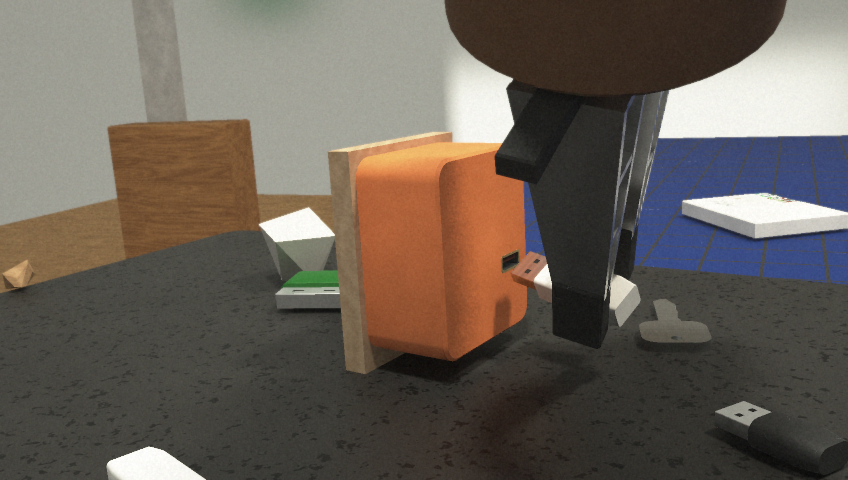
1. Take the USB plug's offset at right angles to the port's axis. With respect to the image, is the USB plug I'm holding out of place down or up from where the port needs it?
down

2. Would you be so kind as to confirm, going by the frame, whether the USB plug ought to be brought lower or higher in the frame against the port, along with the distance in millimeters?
Higher, 1.4 mm

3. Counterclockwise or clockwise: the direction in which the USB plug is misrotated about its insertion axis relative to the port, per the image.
counterclockwise

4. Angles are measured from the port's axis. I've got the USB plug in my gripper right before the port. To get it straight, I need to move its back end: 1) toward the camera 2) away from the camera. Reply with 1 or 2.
2

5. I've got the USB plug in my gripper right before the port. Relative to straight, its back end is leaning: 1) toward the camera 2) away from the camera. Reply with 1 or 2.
1

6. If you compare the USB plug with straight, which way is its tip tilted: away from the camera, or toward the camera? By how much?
Away from the camera, 9 degrees

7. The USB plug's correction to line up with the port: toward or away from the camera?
Away

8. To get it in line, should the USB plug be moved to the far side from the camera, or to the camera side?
To the far side from the camera, 4.3 mm.

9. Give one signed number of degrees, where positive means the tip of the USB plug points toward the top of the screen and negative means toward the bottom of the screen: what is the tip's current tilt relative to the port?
12

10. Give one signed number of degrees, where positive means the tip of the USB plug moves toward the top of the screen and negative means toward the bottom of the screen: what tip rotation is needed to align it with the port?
-12
